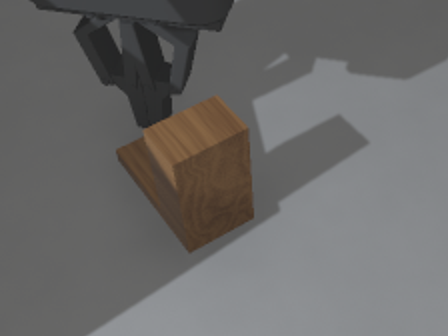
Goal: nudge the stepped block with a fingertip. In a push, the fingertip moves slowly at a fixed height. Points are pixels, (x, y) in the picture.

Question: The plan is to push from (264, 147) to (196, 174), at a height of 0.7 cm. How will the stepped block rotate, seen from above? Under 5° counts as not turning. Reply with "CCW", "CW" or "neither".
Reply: CCW
